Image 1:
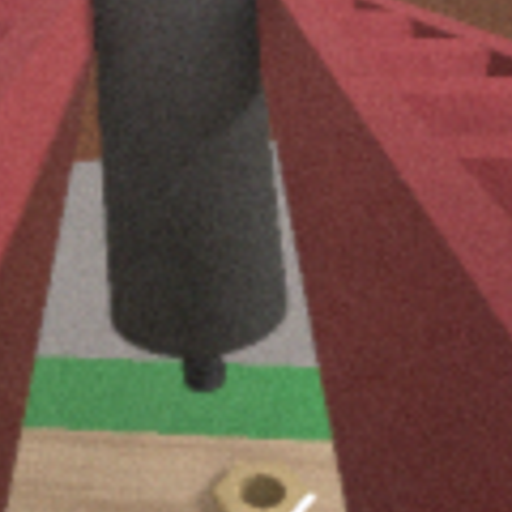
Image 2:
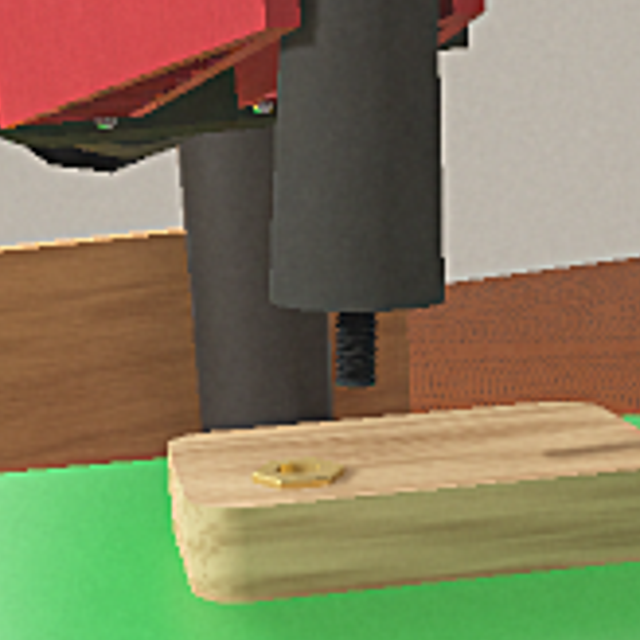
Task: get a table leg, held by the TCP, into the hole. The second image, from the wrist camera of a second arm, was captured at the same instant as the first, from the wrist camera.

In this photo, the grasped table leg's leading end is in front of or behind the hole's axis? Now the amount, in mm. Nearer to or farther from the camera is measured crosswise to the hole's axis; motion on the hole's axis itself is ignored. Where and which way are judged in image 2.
In front, 4.0 mm
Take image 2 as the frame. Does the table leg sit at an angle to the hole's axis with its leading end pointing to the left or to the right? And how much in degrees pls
Left, 2.8°
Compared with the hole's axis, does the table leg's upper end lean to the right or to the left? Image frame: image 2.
Right
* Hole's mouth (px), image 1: x=261, y=491
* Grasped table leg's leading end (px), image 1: x=204, y=380
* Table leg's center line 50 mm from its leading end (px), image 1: x=176, y=32
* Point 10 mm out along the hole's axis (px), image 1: x=261, y=427
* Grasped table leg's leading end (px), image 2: x=355, y=384
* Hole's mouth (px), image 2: x=297, y=468
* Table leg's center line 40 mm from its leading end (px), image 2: x=358, y=85
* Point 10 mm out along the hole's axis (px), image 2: x=294, y=400
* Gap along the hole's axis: 12.8 mm
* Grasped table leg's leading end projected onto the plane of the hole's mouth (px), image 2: x=359, y=472
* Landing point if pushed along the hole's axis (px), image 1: x=206, y=460
